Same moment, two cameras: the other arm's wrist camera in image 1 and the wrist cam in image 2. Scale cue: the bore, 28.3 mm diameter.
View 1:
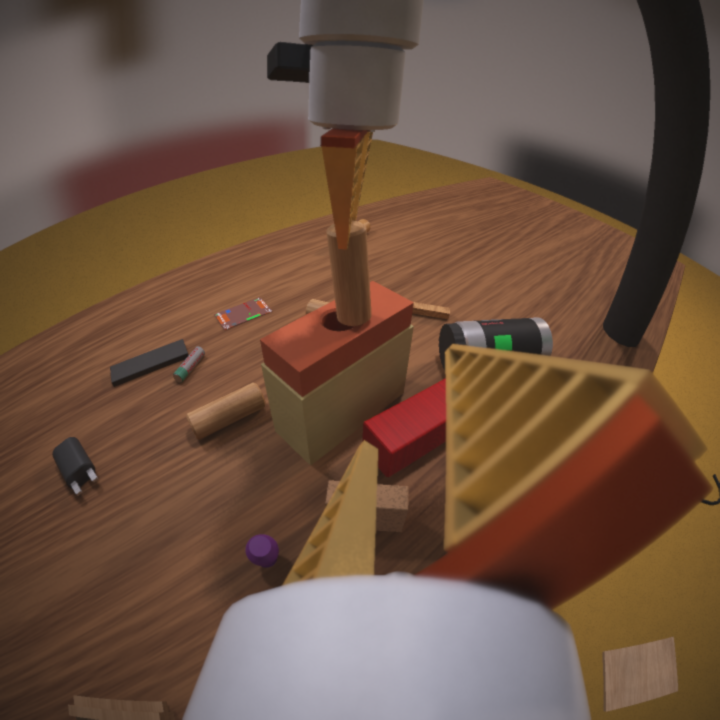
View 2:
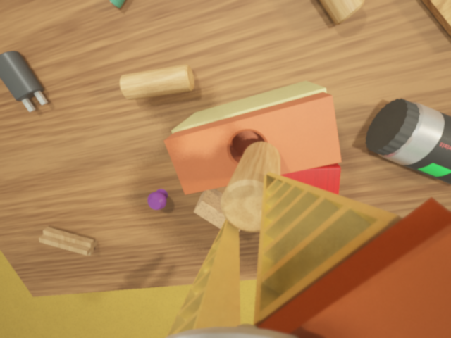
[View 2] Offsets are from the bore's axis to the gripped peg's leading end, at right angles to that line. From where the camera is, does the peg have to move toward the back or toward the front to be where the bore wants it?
front

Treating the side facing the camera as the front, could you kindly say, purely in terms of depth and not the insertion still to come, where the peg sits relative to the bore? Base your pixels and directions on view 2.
Behind it

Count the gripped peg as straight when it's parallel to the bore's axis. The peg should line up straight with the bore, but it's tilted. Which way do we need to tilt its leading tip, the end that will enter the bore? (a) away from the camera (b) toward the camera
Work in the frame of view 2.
b

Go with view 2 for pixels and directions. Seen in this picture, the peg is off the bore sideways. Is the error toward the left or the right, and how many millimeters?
Toward the right, 10.9 mm

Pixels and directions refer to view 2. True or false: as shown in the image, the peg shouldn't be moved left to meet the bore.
False

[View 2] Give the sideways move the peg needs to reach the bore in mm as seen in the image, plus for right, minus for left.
-10.9 mm

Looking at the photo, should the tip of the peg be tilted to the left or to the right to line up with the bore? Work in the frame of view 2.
To the left.

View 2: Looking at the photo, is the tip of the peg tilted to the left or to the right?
To the right.
